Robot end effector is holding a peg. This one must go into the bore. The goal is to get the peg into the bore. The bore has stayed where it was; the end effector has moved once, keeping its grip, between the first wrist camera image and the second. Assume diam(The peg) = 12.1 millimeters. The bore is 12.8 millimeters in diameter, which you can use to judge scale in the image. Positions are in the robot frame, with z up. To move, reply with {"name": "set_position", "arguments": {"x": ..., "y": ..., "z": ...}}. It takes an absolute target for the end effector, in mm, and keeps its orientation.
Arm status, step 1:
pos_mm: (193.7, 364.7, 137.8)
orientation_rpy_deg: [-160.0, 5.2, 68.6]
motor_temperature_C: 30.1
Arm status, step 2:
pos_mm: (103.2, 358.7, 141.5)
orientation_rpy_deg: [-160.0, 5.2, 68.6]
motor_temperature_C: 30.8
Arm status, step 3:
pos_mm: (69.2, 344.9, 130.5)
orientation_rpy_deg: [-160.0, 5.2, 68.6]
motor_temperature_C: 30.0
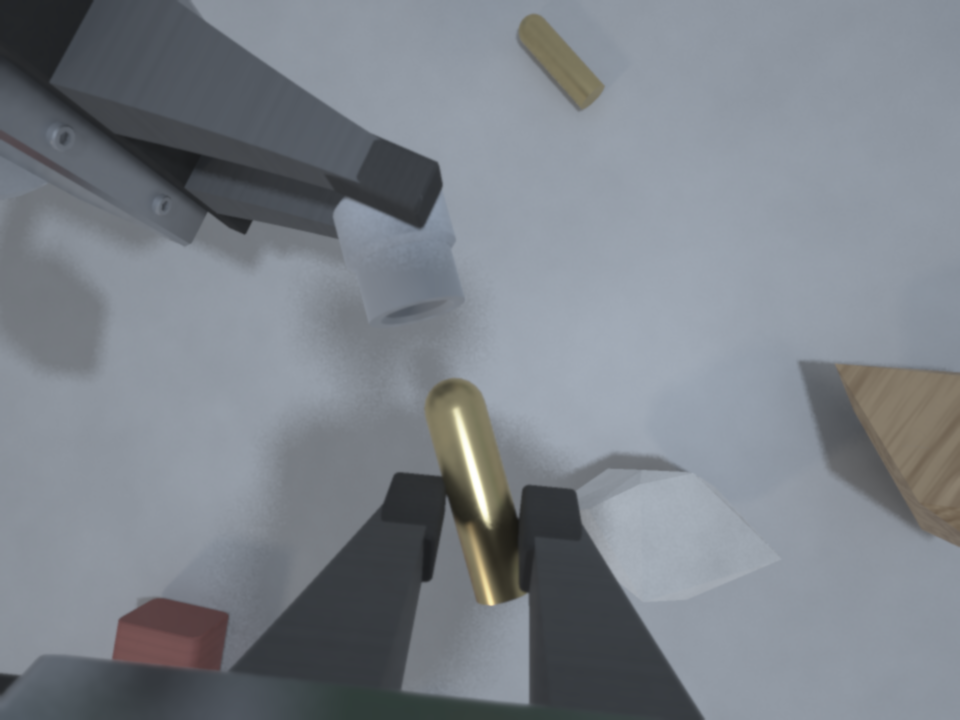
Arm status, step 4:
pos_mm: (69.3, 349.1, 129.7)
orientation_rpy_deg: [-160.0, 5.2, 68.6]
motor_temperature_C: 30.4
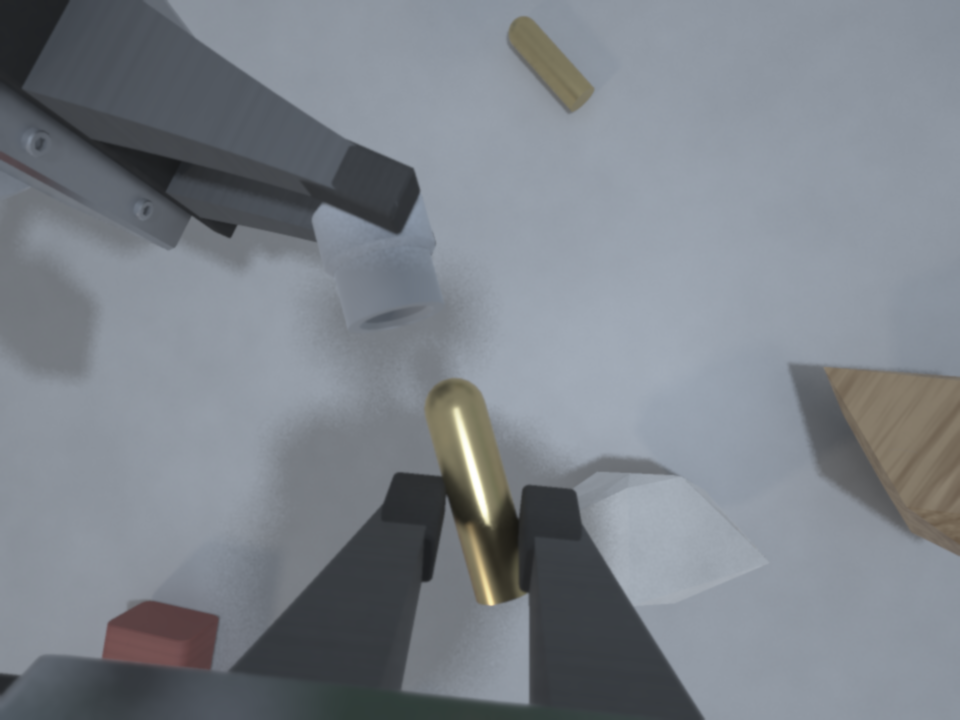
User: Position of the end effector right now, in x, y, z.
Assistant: (69.3, 349.1, 129.7)

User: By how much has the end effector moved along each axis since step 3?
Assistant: (0.1, 4.2, -0.8)
